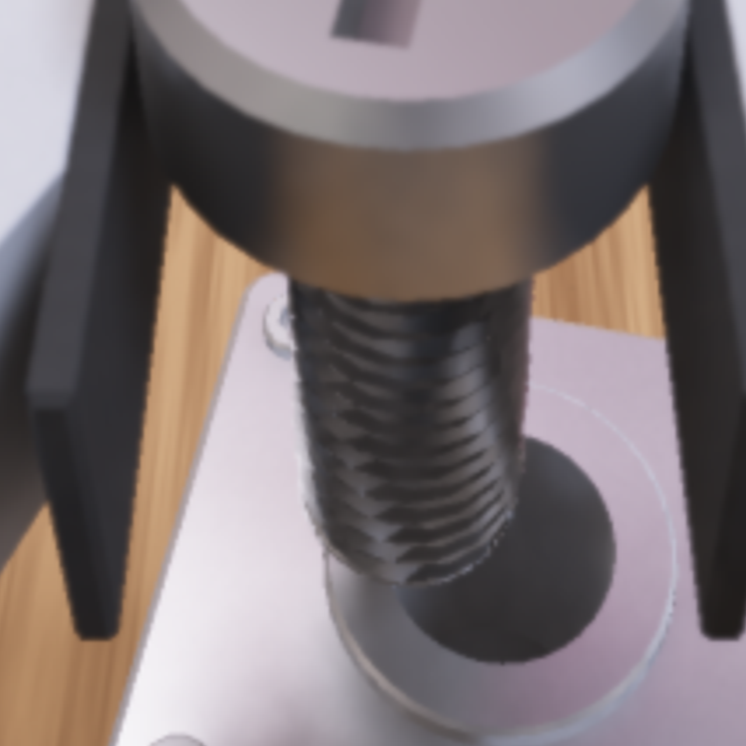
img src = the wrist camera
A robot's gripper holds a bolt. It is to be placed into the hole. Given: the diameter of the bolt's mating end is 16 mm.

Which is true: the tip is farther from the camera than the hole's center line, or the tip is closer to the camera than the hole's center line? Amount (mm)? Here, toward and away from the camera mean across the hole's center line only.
closer, 0.7 mm
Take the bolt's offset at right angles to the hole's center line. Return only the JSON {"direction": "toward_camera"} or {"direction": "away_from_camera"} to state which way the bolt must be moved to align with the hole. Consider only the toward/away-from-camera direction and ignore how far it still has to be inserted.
{"direction": "away_from_camera"}
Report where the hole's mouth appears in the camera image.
(499, 541)
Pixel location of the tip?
(409, 479)
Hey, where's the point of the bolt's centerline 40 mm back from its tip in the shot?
(409, 113)
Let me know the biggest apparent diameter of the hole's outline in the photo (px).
237 px
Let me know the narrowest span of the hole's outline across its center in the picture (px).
227 px
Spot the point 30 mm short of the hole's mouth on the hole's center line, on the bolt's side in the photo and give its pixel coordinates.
(512, 302)
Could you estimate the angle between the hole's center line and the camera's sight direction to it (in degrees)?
27 degrees
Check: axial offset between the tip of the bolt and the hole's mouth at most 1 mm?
no
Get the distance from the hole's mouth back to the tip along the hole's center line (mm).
9.4 mm
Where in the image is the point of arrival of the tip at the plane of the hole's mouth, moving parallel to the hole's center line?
(409, 547)
